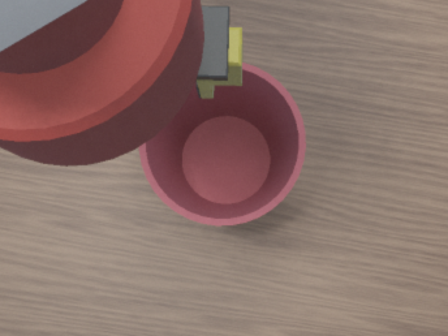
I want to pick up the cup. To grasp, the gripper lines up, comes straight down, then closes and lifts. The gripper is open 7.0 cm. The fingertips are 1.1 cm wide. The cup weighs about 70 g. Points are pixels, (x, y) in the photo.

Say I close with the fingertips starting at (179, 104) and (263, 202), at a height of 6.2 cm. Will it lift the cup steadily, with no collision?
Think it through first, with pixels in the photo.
Way in: a finger hits the cup at (258, 208).
Answer: No.
